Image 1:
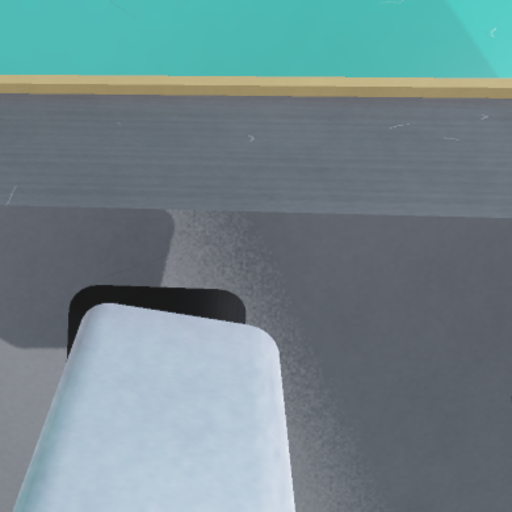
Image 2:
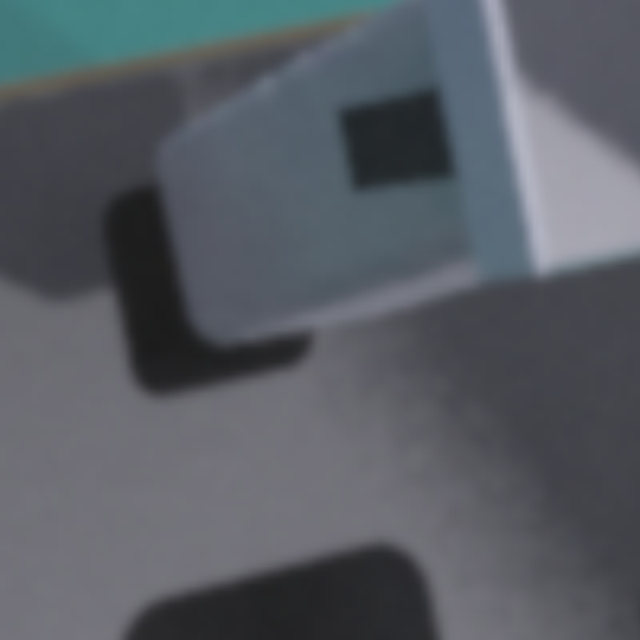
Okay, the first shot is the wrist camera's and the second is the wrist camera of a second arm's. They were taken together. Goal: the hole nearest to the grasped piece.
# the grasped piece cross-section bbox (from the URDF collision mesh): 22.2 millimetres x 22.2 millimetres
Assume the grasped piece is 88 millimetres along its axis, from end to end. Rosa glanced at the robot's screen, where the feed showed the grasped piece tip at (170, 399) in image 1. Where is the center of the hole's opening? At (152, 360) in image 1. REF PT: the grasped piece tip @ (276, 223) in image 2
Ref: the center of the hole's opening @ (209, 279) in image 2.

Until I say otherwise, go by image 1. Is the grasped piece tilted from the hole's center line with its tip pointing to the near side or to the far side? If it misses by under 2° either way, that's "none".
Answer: Far side
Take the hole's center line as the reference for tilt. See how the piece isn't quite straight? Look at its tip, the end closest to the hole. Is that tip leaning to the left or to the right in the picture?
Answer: Right
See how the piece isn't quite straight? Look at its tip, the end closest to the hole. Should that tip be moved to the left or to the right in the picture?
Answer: Left
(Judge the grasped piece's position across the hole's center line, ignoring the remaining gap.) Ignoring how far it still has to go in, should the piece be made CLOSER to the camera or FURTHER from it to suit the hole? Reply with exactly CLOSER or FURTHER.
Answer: FURTHER
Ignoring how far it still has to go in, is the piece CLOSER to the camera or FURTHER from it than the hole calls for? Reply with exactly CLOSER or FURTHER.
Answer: CLOSER
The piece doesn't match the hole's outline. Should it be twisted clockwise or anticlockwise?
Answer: anticlockwise
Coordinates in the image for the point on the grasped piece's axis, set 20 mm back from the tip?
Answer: (158, 491)
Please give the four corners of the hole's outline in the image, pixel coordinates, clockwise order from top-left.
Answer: (69, 283), (249, 290), (232, 435), (63, 425)
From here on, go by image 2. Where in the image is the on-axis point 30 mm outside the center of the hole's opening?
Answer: (362, 276)
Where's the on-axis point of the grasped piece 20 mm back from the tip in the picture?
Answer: (340, 195)
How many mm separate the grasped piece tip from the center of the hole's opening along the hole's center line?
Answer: 16.7 mm
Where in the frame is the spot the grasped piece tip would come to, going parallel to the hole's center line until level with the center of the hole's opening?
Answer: (195, 228)
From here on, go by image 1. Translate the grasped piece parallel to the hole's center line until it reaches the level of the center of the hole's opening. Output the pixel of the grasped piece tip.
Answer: (152, 323)
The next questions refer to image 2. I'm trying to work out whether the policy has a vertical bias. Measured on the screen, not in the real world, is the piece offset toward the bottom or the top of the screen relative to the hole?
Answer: Top
